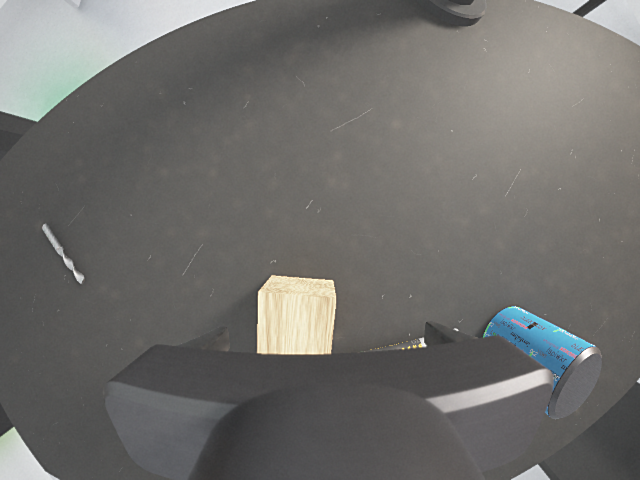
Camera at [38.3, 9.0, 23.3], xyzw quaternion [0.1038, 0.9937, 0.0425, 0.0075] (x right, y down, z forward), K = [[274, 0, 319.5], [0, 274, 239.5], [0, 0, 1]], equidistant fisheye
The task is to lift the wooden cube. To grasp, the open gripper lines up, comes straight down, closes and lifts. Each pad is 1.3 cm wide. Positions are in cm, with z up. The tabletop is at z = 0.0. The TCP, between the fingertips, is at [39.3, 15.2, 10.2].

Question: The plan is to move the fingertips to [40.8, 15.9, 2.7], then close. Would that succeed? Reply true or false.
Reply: true
